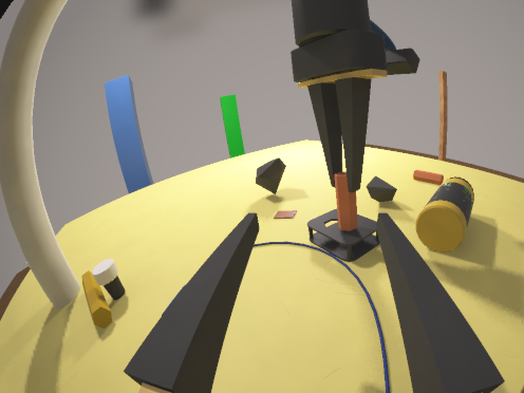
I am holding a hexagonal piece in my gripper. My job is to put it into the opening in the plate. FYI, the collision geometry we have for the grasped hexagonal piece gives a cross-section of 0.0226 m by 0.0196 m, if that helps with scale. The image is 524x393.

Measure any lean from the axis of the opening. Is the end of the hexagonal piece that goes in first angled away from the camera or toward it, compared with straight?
toward
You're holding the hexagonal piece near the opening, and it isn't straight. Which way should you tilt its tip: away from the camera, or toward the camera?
away
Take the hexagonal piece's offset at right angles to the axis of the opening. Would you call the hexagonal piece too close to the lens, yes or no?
Yes
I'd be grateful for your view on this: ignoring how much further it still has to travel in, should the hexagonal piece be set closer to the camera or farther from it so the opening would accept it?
farther
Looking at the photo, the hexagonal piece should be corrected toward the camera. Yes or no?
No
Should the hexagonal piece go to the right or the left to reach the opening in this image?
The left
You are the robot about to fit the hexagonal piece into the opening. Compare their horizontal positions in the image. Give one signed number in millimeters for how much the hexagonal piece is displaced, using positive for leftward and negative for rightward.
-15.7 mm
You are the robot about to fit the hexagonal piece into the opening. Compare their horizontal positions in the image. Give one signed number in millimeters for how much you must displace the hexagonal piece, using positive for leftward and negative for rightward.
+15.7 mm
